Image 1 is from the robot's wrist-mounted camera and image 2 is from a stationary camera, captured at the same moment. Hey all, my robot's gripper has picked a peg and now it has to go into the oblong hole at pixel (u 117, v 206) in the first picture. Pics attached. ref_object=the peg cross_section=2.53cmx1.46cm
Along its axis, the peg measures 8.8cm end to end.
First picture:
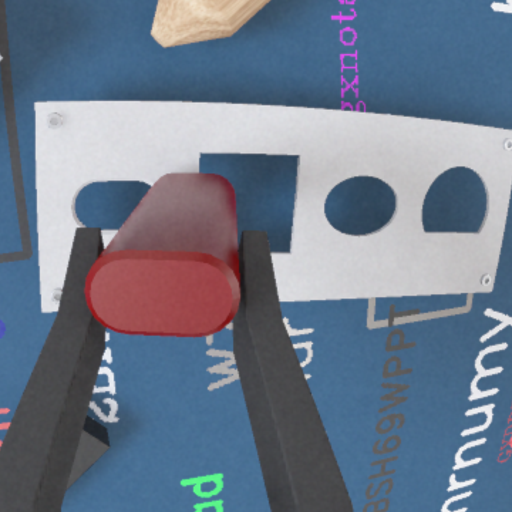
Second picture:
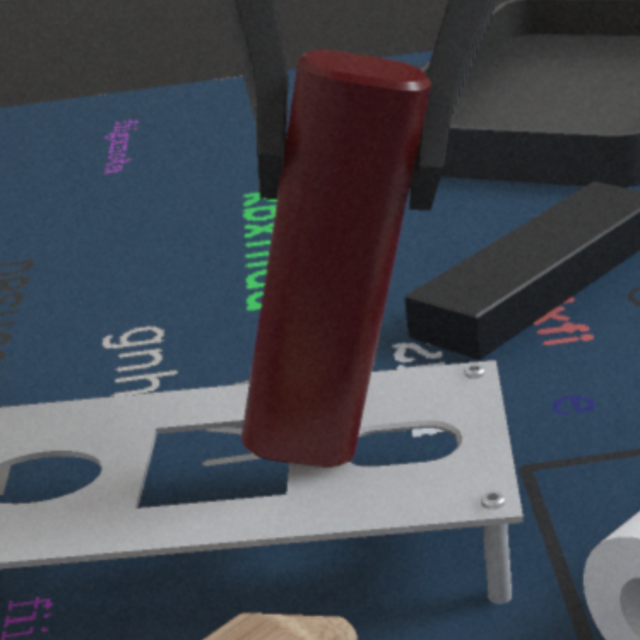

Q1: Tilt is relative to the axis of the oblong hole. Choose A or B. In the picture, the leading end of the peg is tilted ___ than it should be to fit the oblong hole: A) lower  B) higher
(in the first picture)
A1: A

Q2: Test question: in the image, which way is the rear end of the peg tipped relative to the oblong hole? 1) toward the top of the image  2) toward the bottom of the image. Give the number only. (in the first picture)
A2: 1

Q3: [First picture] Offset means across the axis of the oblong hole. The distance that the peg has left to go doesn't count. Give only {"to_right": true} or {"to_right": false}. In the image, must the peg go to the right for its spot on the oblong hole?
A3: {"to_right": false}

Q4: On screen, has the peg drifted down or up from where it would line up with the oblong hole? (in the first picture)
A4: Up

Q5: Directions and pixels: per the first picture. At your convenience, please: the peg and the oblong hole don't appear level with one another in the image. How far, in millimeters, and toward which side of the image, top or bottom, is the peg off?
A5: Toward the top, 2.8 mm

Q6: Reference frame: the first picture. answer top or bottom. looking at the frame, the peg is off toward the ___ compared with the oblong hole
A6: top

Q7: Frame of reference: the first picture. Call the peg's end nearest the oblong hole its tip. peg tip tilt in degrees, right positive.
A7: 16.0
